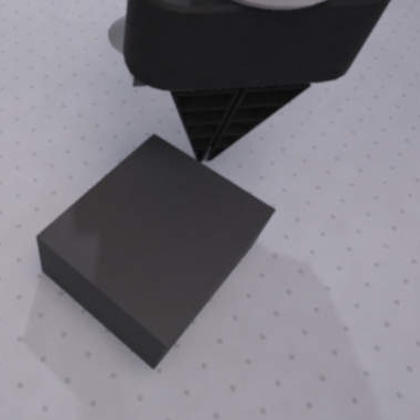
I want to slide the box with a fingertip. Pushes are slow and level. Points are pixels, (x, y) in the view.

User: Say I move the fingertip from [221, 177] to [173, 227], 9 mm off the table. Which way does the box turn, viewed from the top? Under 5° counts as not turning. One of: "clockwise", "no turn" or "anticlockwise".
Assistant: no turn
